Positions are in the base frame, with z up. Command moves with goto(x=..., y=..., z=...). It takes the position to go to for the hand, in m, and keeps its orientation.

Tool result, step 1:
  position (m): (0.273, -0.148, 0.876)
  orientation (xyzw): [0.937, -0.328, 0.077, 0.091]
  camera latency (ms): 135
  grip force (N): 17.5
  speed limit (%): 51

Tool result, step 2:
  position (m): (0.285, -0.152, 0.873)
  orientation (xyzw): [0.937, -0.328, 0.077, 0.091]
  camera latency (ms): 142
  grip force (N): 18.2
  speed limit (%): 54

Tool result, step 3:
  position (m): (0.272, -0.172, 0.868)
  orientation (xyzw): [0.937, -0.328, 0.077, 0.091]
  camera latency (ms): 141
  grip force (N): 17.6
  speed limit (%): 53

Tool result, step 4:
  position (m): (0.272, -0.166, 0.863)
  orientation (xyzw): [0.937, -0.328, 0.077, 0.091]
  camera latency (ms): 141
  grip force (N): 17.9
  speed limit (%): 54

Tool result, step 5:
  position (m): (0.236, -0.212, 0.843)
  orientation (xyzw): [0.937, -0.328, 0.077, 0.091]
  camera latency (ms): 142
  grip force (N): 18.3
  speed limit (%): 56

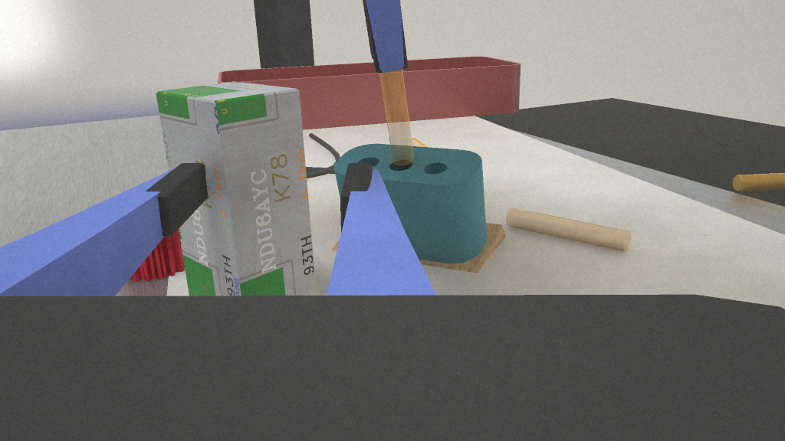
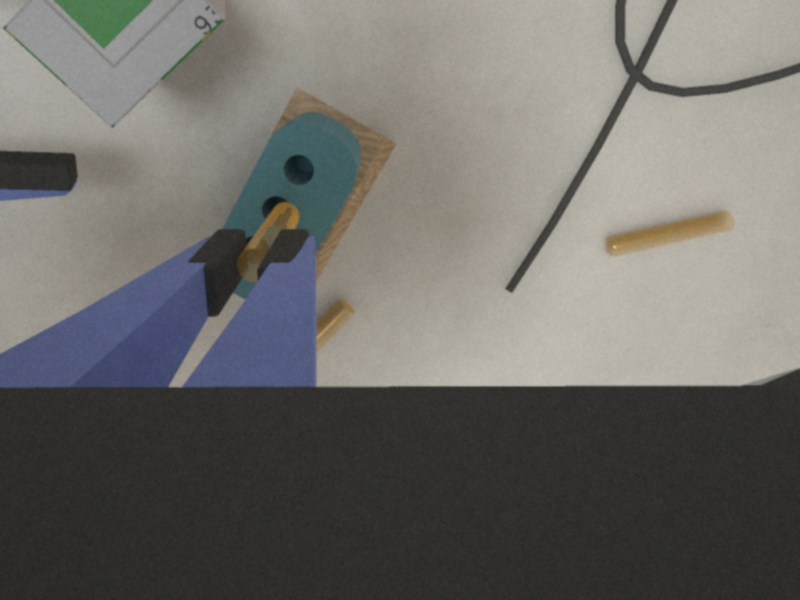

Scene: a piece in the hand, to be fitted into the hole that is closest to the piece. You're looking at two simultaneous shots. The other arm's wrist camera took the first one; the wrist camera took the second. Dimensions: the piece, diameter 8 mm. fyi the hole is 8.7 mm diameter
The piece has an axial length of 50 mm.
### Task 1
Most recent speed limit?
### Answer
56%
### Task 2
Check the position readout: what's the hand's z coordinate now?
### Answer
0.843
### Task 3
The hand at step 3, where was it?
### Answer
(0.272, -0.172, 0.868)
